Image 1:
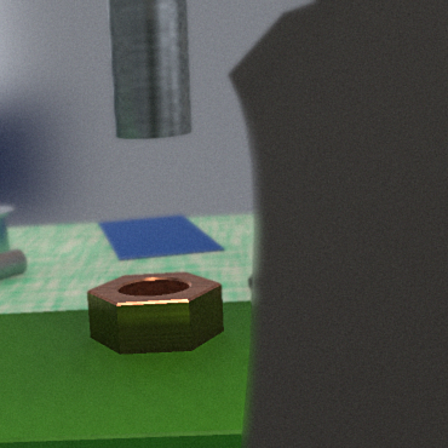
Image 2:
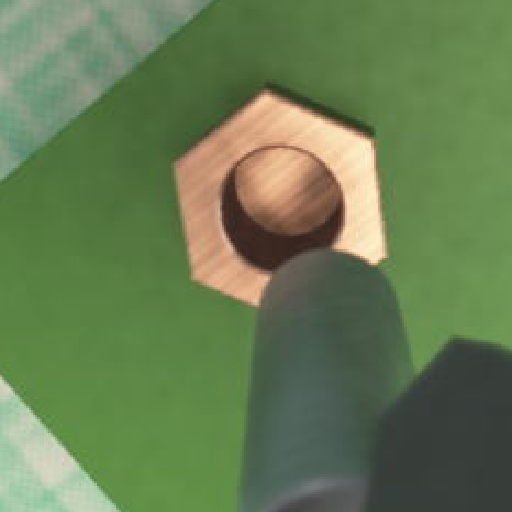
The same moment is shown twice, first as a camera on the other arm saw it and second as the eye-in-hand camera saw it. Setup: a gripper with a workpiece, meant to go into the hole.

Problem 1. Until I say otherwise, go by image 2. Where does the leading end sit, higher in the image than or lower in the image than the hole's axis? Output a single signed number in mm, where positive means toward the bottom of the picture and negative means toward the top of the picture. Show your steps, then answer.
Leading end at (328, 321), hole at (280, 212)
Gap along the axis ≈ 28.7 mm
Pushed straight in, it lands at (332, 252)
Its miss has a component of 40.0 px toward the bottom of the picture
Scale that way ≈ 9.23 px/mm
Offset = 40.0 / 9.23 = 4.3 mm
So: 4.3
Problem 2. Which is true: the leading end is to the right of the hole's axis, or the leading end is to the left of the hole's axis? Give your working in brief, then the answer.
Leading end at (328, 321), hole at (280, 212)
Gap along the axis ≈ 28.7 mm
Pushed straight in, it lands at (332, 252)
Its miss has a component of 51.5 px to the right
Scale that way ≈ 9.07 px/mm
Offset = 51.5 / 9.07 = 5.7 mm
So: Right
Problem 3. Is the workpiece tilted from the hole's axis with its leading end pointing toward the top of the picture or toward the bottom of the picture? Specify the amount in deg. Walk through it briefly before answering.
Leading end at (328, 321)
30 mm back along its center line: (336, 444)
If it were straight, that would be at (321, 433)
The difference has a component of 11.2 px toward the bottom of the picture
At about 13.41 px/mm, that's 11.2 / 13.41 = 0.8 mm
Its back end leans asin(0.8 / 30) = 2° that way, so its leading end points toward the top of the picture
So: Up, 2 degrees
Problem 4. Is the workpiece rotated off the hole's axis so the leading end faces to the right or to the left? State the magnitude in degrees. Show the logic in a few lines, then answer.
Leading end at (328, 321)
30 mm back along its center line: (336, 444)
If it were straight, that would be at (321, 433)
The difference has a component of 14.9 px to the right
At about 14.13 px/mm, that's 14.9 / 14.13 = 1.1 mm
Its back end leans asin(1.1 / 30) = 2° that way, so its leading end points to the left
So: Left, 2 degrees
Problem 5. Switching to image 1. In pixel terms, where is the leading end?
(153, 134)
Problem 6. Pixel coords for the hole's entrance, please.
(153, 286)
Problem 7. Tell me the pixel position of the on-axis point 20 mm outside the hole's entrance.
(146, 180)
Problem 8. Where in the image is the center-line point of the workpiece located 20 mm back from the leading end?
(147, 12)
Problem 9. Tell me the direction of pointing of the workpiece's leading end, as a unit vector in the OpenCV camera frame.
[0.07, 0.96, 0.29]
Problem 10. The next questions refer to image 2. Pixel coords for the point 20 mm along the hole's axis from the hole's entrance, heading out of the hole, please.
(270, 252)
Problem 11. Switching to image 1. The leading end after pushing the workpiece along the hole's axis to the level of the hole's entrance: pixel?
(163, 294)
